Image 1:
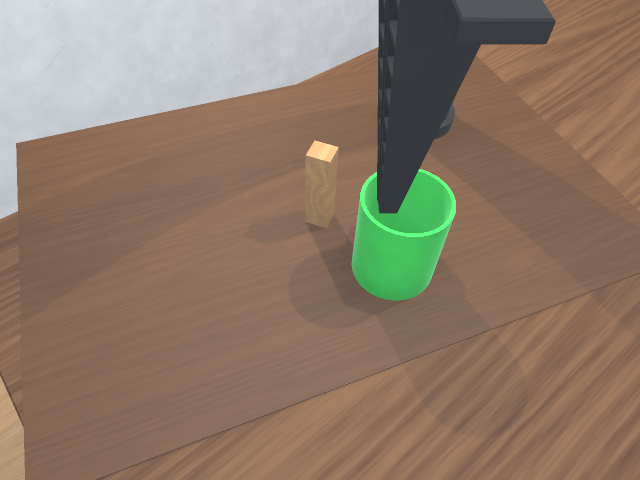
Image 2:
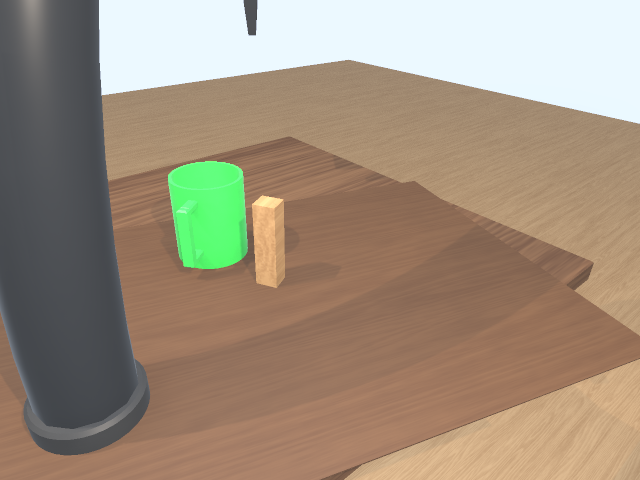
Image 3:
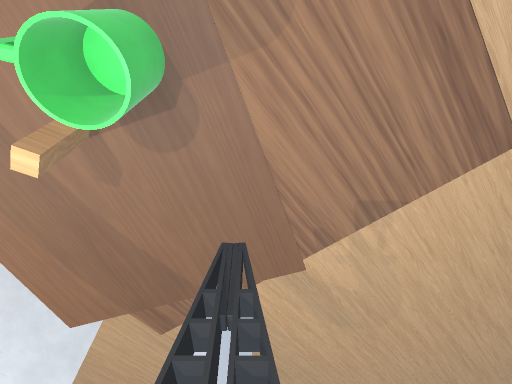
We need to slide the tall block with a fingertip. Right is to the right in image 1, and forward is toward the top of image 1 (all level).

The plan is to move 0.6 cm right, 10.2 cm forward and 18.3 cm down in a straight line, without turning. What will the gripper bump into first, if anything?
The mug
